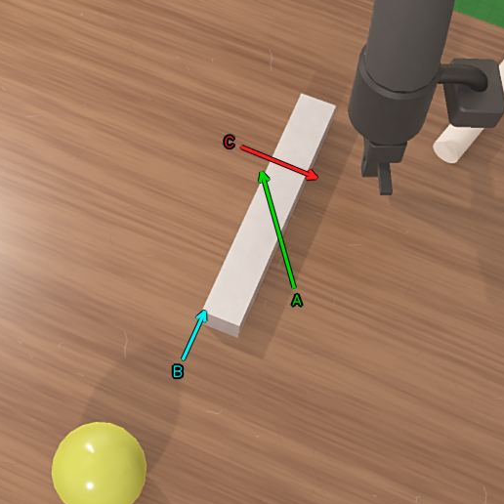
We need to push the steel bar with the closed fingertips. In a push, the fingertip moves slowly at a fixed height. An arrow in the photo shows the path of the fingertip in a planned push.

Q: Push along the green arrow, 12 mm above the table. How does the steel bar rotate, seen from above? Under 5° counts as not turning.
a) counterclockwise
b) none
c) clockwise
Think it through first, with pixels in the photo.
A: The push goes from (294, 287) to (261, 172).
In the photo, it goes mostly up.
The center of mass is at (270, 211).
The push's line passes through the center of mass.
Pushing up, through the center of mass, slides it with almost no turn.
Answer: b
